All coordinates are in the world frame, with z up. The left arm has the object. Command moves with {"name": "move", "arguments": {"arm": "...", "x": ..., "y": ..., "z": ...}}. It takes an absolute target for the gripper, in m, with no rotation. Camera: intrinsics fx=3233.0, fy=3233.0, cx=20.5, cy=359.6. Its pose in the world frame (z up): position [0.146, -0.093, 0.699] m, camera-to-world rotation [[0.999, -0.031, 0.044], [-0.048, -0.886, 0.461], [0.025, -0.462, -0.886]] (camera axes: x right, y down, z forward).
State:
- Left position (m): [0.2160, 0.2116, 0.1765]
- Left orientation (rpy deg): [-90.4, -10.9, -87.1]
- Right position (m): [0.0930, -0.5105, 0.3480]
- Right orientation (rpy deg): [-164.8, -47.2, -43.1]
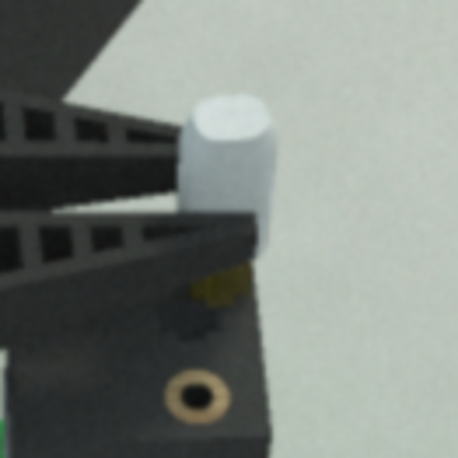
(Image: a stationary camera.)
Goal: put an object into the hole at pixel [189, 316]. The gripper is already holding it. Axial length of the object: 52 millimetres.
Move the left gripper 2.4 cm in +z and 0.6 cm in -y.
{"name": "move", "arguments": {"arm": "left", "x": 0.2160, "y": 0.2056, "z": 0.2005}}

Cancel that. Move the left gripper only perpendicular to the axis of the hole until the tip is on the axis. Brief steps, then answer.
Now at [0.2160, 0.2116, 0.1765]
Move by [-0.0061, -0.0073, 0.0008]
x: 0.2160 - 0.0061 = 0.2099
y: 0.2116 - 0.0073 = 0.2043
z: 0.1765 + 0.0008 = 0.1773
Final answer: {"name": "move", "arguments": {"arm": "left", "x": 0.2099, "y": 0.2043, "z": 0.1773}}

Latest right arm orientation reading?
[-164.8, -47.2, -43.1]
